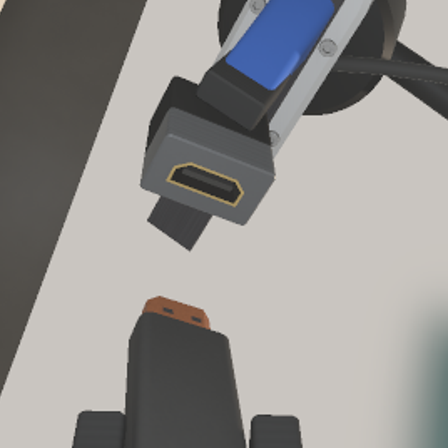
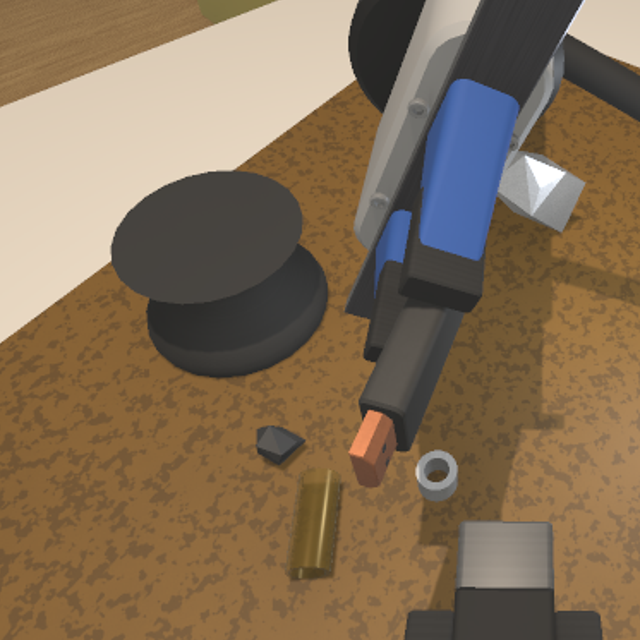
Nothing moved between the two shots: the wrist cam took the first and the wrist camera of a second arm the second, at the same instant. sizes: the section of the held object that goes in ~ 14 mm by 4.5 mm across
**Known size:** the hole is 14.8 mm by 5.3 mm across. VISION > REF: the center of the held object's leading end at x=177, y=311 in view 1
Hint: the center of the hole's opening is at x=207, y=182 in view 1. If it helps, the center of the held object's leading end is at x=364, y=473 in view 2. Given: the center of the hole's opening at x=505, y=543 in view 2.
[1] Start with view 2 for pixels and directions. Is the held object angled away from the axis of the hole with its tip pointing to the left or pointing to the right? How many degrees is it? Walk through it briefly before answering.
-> Tip at x=364, y=473
30 mm back along its center line: x=423, y=339
If it were straight, that would be at x=387, y=333
The difference has a component of 36.6 px to the right
At about 4.84 px/mm, that's 36.6 / 4.84 = 7.6 mm
Its rear end leans asin(7.6 / 30) = 15° that way, so its tip points to the left
Answer: left, 15°

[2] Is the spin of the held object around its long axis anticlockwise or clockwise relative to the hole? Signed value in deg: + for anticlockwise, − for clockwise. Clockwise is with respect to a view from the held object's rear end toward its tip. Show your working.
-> Across its tip, its midline runs from x=353, y=470 to x=376, y=477
Matched to the hole, that would run from x=353, y=470 to x=376, y=476
So it's rolled about 2° anticlockwise
Answer: 2

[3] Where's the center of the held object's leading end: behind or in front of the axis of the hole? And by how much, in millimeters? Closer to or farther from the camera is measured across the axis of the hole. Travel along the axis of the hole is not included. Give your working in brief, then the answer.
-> View 2: tip at x=364, y=473, hole at x=505, y=543
View 1: tip at x=177, y=311, hole at x=207, y=182
Let g be the gap along the axis, d the offset away from view 2's camera, and s the offset to the right in view 2
s ≈ -26.1 mm
In view 2 it looks 11.3 mm out along the axis: 0.96 g - 0.28 d - 0.03 s = 11.3
In view 1 it looks -6.0 mm across the axis (right is positive): -0.95 d + 0.32 s = -6.0
Solving: g = 10.2 mm, d = -2.5 mm
Answer: in front, 2.5 mm
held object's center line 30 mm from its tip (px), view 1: x=184, y=427
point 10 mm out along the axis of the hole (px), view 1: x=207, y=216
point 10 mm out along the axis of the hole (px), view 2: x=506, y=487
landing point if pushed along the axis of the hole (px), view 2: x=355, y=532
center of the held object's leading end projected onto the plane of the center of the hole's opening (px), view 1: x=179, y=272

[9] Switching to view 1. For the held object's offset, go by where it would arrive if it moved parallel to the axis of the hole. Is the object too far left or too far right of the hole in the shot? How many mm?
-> Left, 5.2 mm

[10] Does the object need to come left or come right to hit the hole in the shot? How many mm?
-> Right, 5.2 mm
